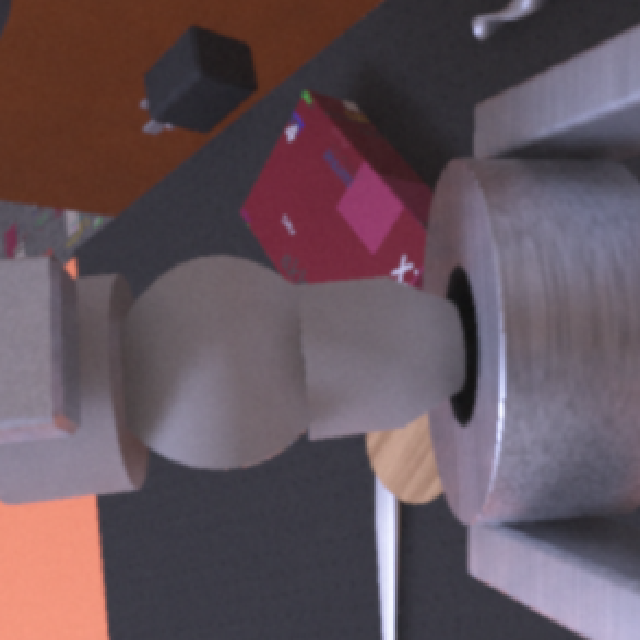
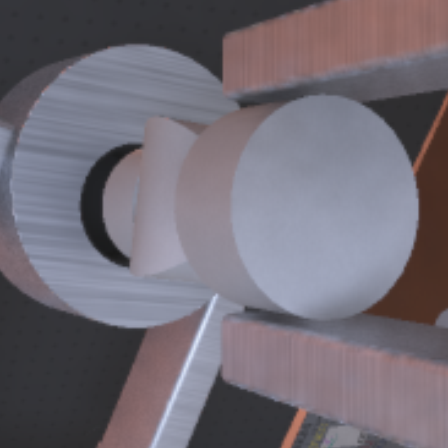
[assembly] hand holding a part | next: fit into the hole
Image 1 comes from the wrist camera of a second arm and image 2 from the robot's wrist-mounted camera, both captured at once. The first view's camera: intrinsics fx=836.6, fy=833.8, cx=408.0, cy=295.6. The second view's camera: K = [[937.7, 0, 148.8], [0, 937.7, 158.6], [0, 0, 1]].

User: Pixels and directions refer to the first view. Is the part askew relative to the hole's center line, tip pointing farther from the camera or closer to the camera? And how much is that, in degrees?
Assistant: 0°

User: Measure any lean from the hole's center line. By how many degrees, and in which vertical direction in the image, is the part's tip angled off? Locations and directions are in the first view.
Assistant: 4° up

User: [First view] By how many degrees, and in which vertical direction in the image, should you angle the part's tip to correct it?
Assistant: 4° down

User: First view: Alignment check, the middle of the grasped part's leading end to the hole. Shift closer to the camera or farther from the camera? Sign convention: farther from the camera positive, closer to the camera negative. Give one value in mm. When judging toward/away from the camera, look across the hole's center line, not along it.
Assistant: 0.1
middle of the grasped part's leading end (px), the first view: [454, 345]
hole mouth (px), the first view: [459, 345]
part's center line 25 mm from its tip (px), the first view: [311, 361]
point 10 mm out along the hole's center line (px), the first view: [403, 347]
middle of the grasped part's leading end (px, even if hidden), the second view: [138, 205]
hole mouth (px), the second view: [136, 205]
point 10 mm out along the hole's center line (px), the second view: [158, 206]
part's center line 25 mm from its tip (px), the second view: [188, 206]
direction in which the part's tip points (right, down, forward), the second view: [-0.41, 0.04, 0.91]
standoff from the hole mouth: 0.9 mm
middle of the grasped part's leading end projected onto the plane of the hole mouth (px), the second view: [136, 205]
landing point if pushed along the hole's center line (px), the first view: [459, 345]

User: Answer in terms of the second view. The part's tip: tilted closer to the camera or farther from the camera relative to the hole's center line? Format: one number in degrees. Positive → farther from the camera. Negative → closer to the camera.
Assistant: 4

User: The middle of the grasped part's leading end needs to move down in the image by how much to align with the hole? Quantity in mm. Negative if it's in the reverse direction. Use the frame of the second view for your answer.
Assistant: 0.0
